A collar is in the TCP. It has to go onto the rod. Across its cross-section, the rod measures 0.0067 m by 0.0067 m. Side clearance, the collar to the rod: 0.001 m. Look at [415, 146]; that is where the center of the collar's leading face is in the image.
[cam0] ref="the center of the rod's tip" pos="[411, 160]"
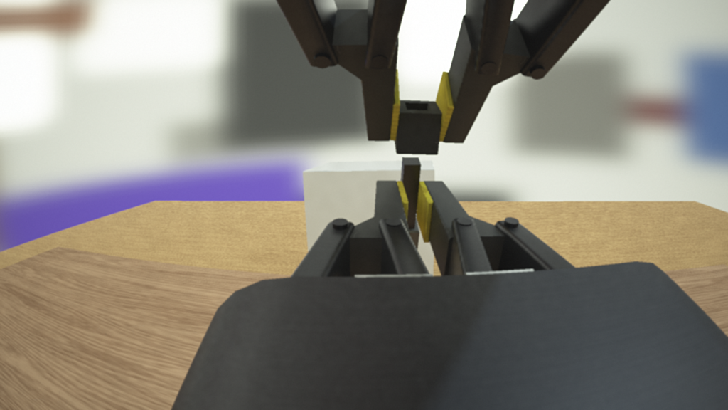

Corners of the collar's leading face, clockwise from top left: [393, 138], [432, 139], [438, 155], [396, 154]
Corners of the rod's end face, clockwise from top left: [402, 157], [418, 157], [421, 164], [403, 164]
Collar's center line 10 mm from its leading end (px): [416, 121]
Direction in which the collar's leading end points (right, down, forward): [0.00, 0.84, 0.54]
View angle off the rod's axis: 63.9°
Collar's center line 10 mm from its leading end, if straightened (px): [416, 121]
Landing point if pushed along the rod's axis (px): [413, 162]
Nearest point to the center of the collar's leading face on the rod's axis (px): [412, 145]
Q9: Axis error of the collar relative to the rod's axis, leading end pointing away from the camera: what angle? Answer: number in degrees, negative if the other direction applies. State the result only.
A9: 0.0
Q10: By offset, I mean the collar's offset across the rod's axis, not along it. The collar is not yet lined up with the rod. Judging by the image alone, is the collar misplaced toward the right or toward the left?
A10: Toward the right
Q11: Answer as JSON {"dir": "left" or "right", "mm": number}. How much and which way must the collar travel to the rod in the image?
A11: {"dir": "left", "mm": 1}
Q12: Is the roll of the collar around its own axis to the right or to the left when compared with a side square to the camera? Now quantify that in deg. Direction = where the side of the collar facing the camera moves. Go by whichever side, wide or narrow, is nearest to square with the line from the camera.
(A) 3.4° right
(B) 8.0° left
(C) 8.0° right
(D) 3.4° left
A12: C
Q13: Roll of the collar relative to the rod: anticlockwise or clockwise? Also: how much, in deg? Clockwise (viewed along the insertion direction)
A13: Clockwise, 1.5°
